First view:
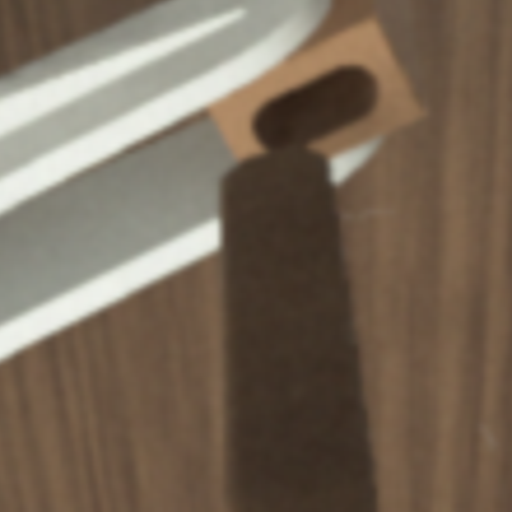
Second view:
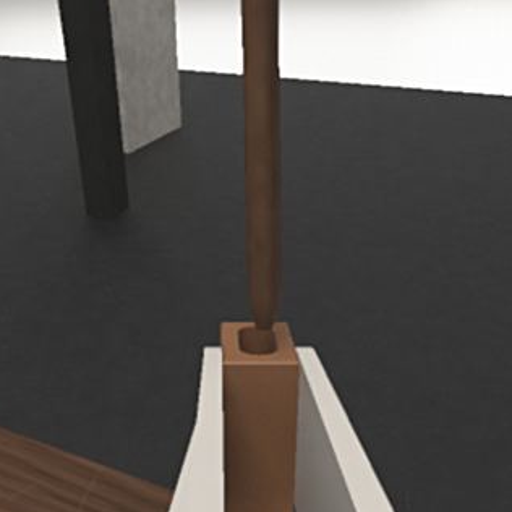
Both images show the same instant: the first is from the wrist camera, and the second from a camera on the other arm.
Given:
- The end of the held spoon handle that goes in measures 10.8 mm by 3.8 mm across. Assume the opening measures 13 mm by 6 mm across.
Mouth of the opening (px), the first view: (315, 109)
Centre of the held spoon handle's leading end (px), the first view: (273, 161)
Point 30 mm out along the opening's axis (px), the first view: (322, 269)
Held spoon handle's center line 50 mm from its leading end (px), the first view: (295, 442)
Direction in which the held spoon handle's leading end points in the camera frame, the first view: [0.01, -0.56, 0.83]
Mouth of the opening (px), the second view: (257, 339)
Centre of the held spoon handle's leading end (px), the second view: (266, 324)
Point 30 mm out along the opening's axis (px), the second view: (261, 142)
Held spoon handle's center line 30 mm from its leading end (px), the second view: (262, 111)
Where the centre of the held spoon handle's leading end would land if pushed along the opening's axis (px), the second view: (265, 351)
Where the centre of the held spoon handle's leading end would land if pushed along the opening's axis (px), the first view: (273, 140)
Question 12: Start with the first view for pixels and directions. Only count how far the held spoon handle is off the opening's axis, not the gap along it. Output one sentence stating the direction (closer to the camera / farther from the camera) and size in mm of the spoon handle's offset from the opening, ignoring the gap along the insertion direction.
The spoon handle is 3.1 mm farther from the camera.
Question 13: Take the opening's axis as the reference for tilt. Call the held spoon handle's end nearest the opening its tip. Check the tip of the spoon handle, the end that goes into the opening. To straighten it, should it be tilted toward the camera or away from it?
Toward the camera
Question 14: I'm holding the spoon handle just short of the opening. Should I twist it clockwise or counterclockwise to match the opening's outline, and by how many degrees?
Counterclockwise, 14 degrees.
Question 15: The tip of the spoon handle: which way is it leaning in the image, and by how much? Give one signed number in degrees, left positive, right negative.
2°
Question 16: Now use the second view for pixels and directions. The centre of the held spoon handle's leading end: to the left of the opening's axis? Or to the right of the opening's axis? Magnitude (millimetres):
Right, 1.3 mm
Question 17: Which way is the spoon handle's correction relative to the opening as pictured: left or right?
Left
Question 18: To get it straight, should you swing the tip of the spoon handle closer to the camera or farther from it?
farther
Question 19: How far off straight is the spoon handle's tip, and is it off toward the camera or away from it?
3°, toward the camera
